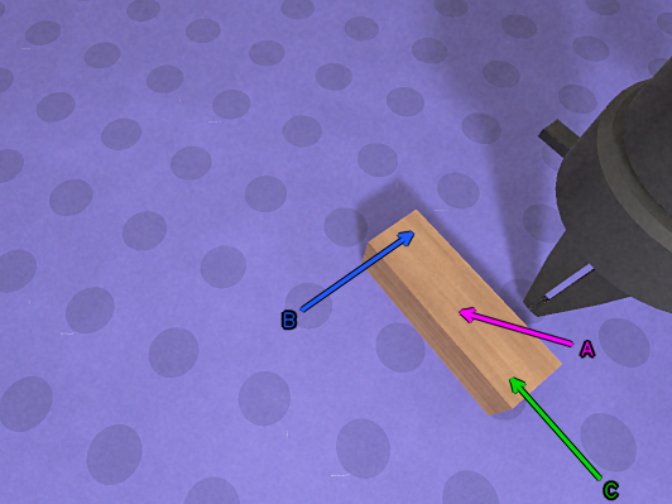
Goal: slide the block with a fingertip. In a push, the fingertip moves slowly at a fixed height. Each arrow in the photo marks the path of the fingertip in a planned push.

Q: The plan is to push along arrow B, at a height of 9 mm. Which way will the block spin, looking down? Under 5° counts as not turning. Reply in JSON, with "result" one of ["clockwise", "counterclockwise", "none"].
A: {"result": "clockwise"}
